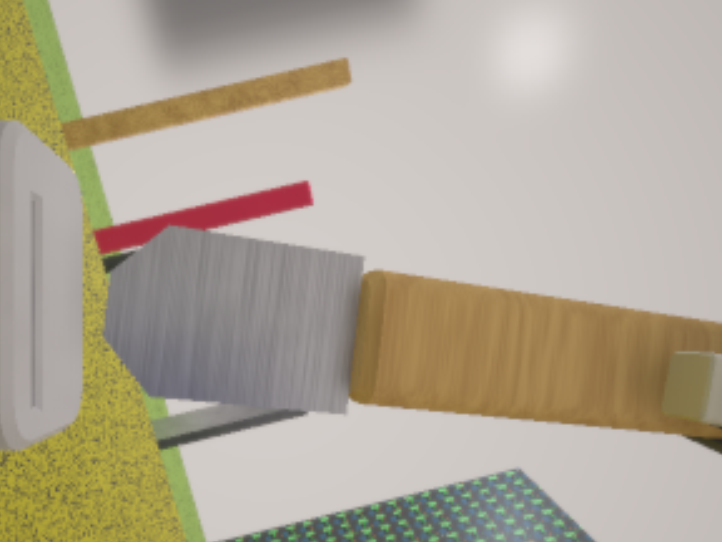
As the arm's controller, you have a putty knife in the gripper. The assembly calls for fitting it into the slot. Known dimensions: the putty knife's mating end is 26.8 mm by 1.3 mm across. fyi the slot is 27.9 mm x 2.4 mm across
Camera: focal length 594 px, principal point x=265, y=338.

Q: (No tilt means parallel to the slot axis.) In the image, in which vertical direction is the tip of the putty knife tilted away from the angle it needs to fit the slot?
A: Up
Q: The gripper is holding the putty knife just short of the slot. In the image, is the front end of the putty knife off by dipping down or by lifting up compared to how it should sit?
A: up
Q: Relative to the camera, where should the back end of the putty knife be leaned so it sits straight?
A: Toward the camera
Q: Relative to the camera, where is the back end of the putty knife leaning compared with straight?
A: Away from the camera
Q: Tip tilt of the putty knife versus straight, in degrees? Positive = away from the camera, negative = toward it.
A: -13.0°
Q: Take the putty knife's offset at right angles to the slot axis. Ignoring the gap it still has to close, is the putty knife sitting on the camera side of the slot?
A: No
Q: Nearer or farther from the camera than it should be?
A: farther
